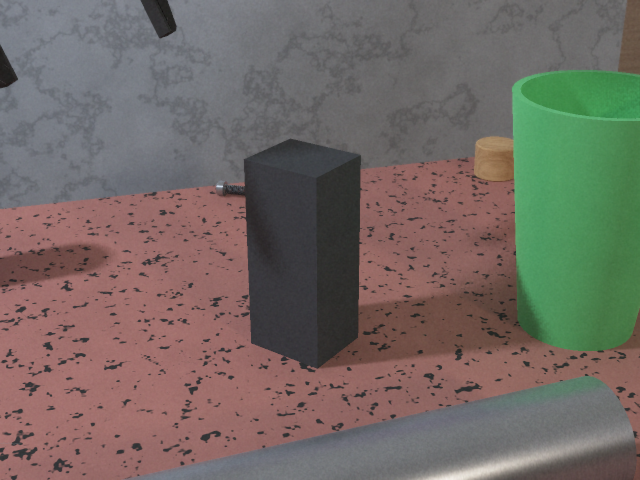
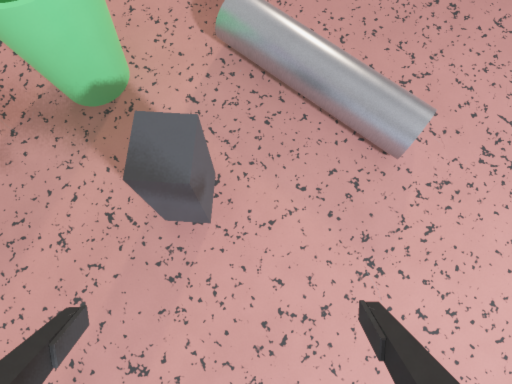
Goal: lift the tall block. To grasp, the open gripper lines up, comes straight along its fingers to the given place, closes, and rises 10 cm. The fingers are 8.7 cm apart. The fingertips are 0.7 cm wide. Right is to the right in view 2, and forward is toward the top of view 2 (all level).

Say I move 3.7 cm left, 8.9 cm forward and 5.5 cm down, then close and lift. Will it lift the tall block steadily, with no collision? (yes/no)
yes

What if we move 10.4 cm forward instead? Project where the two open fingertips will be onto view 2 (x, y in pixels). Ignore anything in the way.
[122, 43] and [337, 40]

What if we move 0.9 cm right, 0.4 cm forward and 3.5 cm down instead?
[148, 302] and [357, 298]

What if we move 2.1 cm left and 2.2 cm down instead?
[59, 312] and [288, 307]

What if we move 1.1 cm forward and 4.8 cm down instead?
[137, 287] and [328, 283]

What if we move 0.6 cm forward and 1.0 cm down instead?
[102, 296] and [349, 292]

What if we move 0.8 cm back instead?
[85, 341] and [360, 336]
